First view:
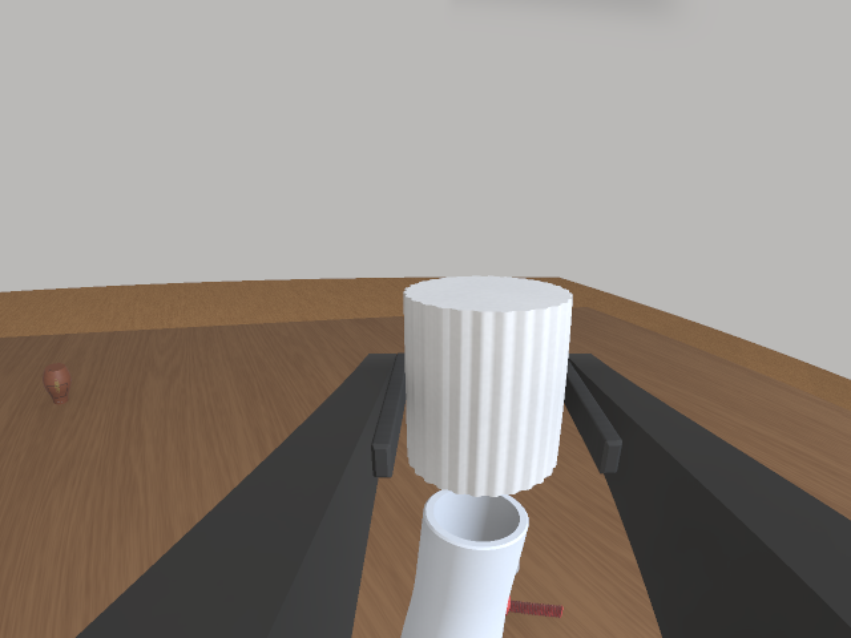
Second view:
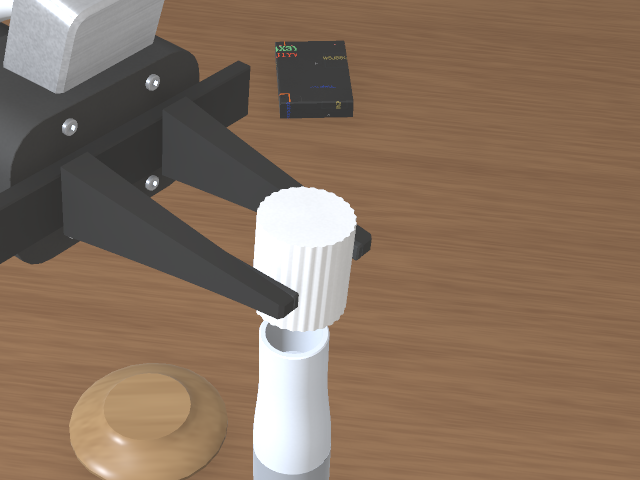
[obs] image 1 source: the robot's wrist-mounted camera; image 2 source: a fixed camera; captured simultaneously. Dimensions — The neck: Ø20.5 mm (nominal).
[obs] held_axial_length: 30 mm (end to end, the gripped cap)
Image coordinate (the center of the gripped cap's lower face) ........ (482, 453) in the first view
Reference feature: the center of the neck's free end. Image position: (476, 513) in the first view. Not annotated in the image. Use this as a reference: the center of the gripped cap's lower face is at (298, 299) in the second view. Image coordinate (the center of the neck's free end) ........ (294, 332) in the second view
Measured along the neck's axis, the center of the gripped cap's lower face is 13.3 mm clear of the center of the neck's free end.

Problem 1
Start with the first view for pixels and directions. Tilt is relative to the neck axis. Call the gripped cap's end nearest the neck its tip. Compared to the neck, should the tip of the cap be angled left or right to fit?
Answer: Left.

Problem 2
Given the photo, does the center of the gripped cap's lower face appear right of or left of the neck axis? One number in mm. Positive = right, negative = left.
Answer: -0.9

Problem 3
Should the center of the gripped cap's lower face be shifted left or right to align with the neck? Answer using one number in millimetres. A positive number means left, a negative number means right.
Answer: -0.9

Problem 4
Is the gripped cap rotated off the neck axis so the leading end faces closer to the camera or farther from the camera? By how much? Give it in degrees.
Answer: 1° farther

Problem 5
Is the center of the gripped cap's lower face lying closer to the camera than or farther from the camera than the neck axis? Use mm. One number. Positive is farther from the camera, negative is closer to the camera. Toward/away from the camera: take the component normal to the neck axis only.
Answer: 0.6
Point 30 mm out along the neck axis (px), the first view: (500, 369)
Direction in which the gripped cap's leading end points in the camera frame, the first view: [0.01, 0.96, 0.26]
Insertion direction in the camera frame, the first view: [-0.09, 0.96, 0.26]
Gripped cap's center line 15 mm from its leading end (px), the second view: (302, 258)
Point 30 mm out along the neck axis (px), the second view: (295, 257)
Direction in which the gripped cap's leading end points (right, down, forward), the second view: [-0.08, 0.78, 0.62]
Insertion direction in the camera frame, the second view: [-0.03, 0.73, 0.68]
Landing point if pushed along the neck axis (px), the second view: (297, 331)
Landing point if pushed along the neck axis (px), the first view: (472, 510)
